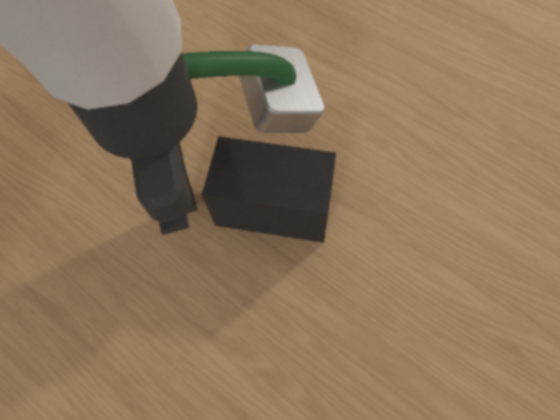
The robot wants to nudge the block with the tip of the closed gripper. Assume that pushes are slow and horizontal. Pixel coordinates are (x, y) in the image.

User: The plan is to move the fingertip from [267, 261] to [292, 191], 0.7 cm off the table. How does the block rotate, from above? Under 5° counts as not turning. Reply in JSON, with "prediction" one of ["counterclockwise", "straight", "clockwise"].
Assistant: {"prediction": "counterclockwise"}
